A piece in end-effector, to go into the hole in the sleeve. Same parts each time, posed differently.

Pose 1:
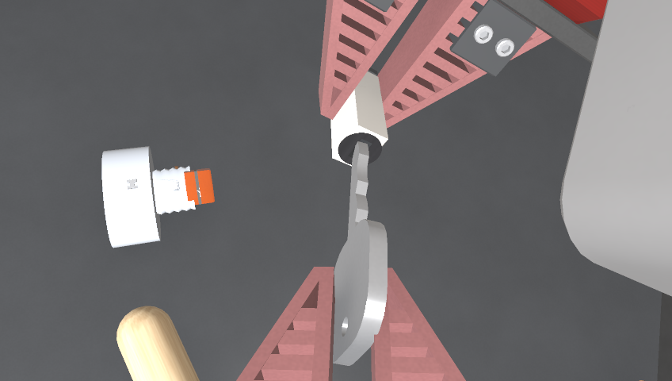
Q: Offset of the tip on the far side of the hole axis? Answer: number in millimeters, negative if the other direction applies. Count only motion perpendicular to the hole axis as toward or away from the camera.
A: -4
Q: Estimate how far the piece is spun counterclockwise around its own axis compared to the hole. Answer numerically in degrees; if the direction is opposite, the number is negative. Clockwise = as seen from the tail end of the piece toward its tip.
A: 13
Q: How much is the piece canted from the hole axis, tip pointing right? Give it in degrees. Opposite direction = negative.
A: 6
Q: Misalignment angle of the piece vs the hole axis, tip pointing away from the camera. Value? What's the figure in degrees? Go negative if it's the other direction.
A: -4
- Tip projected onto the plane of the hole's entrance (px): (360, 138)
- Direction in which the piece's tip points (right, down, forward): [0.06, -0.78, 0.63]

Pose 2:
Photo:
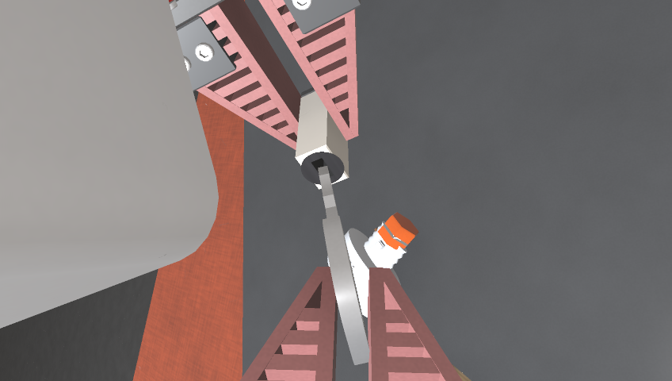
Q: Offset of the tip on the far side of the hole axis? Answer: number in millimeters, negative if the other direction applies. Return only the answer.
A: 0
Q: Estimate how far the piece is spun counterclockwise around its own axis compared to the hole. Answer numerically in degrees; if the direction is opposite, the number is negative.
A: -18
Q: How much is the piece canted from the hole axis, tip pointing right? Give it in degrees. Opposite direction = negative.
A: -8
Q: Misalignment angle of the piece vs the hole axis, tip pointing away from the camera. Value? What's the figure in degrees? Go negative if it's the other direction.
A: 5
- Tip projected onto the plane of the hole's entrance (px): (323, 168)
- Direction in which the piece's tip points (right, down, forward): [-0.14, -0.62, 0.78]

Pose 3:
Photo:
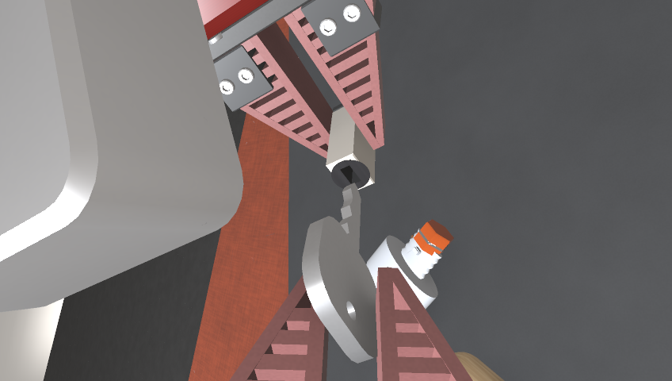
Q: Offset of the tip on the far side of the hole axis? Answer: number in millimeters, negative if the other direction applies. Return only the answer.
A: -5
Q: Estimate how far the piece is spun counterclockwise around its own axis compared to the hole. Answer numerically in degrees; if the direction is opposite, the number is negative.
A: -3
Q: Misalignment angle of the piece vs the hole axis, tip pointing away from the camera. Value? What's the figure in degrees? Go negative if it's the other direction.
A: 12
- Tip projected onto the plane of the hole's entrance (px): (353, 162)
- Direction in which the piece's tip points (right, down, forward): [0.06, -0.49, 0.87]

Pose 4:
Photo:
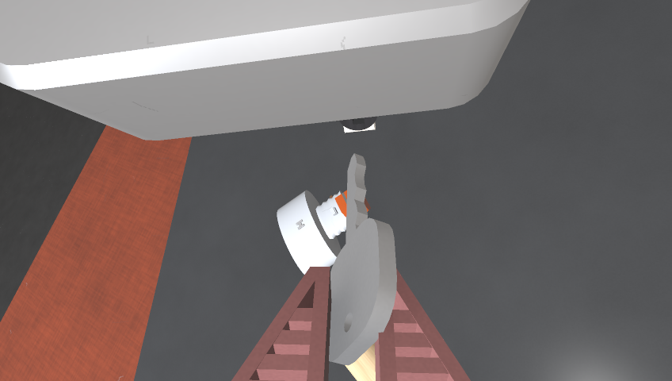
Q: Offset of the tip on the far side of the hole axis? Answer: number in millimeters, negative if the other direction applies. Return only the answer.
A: 0
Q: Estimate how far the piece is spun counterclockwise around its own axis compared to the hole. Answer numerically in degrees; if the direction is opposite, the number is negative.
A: -33
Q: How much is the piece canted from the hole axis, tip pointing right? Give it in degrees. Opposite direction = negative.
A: 0
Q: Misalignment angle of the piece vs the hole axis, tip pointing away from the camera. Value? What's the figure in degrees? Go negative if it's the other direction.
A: 0
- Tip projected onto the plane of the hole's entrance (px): (357, 114)
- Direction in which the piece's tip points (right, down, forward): [0.03, -0.70, 0.72]

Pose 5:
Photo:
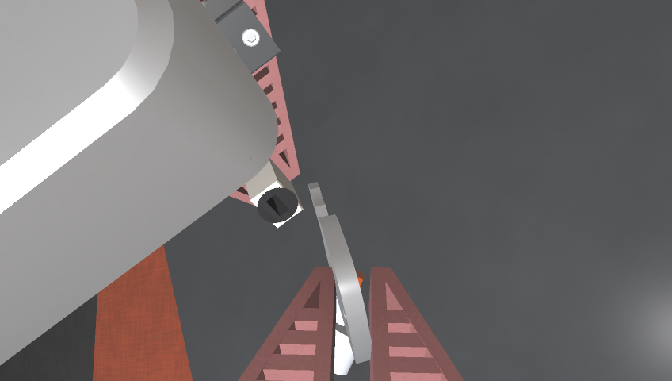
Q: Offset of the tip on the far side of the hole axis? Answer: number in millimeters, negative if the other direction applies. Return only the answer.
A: -4
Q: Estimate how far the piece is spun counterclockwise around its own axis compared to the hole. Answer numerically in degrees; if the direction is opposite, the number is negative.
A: -23
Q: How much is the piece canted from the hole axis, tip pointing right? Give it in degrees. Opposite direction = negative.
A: 5
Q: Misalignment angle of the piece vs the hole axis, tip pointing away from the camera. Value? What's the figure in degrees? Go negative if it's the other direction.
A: 2
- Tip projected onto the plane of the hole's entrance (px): (310, 180)
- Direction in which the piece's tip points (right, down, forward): [-0.20, -0.50, 0.84]

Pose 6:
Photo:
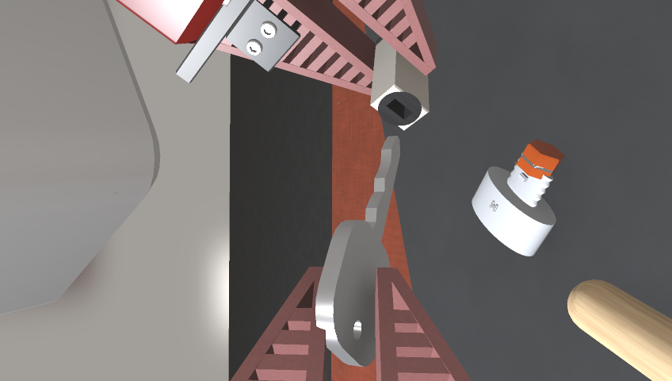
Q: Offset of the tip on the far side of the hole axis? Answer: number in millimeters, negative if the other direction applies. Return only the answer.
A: -2
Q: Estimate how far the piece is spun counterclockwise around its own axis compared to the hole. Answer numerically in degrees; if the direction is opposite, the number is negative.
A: -29
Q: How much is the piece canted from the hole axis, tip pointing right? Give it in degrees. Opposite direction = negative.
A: 8
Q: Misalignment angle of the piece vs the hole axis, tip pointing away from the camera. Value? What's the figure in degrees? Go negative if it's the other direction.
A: -7
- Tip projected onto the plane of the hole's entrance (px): (395, 103)
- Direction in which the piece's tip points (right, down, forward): [0.24, -0.81, 0.54]

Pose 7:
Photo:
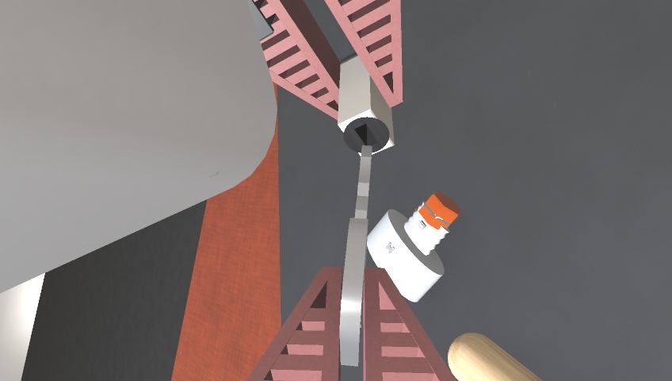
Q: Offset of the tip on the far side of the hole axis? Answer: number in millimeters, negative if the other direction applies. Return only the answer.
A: 4
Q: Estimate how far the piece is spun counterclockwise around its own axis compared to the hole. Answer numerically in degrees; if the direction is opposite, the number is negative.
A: -30
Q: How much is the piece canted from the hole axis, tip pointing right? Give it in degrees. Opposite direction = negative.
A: 4
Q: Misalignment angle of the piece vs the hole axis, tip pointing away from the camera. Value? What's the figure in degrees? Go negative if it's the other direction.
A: -5
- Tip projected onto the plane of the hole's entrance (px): (367, 146)
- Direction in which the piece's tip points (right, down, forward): [0.10, -0.75, 0.65]

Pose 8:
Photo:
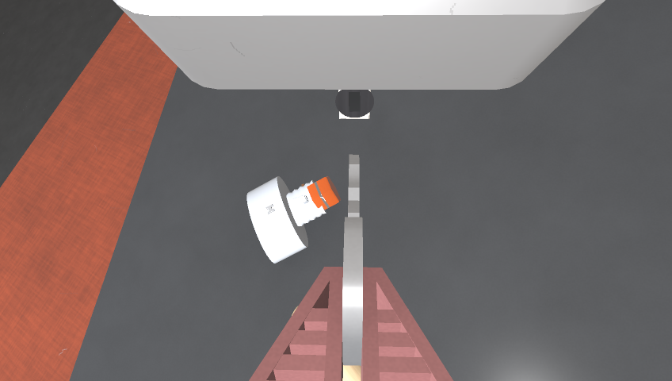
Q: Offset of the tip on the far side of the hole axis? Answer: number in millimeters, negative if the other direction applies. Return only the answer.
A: 0
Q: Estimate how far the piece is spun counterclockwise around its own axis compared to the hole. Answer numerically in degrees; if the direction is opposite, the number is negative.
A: 0
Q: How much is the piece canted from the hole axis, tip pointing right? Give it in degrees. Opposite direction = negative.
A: 0
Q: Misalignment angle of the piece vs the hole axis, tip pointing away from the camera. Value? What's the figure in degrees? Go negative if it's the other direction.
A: 0
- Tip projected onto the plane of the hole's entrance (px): (354, 101)
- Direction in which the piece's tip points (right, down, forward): [0.03, -0.70, 0.72]
